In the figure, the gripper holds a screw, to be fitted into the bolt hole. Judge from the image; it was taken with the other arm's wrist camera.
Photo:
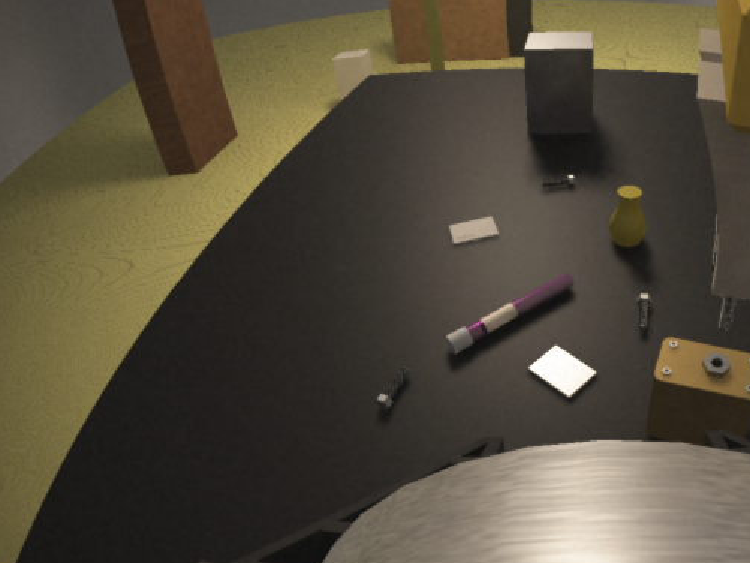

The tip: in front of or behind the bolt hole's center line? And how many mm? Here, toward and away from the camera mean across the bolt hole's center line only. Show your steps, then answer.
Tip at [724, 327], bolt hole at [717, 362]
Gap along the axis ≈ 34.7 mm
Pushed straight in, it lands at [710, 382]
Its miss has a component of 21.4 px toward the viewer
Scale that way ≈ 1.67 px/mm
Offset = 21.4 / 1.67 = 12.8 mm
Answer: in front, 12.8 mm

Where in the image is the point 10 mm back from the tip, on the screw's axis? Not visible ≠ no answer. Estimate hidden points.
[728, 306]

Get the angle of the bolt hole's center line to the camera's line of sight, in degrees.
43°
